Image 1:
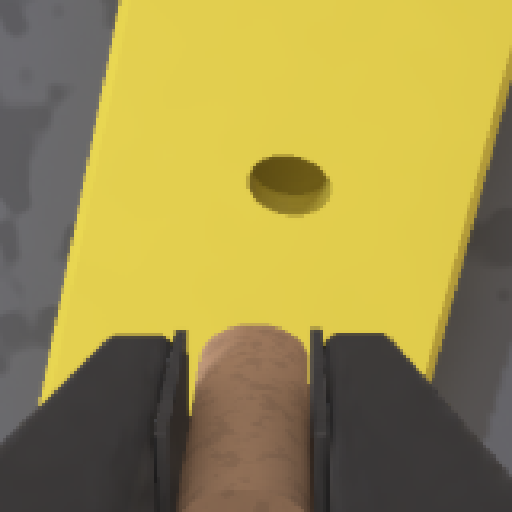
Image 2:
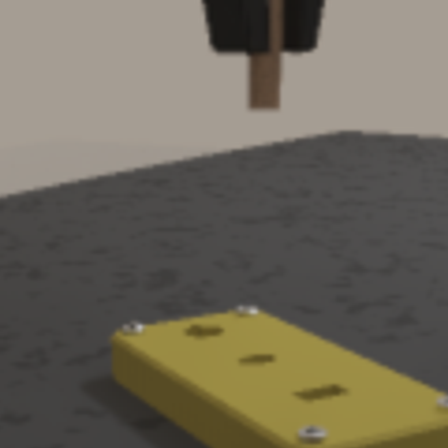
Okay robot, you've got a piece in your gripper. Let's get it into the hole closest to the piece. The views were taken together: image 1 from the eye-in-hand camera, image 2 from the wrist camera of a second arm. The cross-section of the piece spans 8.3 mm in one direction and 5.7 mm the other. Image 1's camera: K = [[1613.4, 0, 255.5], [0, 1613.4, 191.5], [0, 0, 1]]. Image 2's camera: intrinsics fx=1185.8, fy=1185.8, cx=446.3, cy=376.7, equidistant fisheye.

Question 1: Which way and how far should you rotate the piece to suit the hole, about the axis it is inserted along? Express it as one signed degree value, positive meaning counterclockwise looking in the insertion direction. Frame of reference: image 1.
-13°

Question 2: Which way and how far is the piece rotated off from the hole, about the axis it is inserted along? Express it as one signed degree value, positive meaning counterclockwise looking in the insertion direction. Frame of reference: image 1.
+13°

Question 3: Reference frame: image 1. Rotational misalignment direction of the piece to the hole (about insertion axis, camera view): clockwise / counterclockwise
counterclockwise

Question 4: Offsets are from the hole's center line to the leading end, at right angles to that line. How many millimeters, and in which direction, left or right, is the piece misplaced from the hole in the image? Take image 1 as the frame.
3 mm, left

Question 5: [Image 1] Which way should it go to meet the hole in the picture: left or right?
Right

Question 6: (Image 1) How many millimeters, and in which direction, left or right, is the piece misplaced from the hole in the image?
3 mm, left
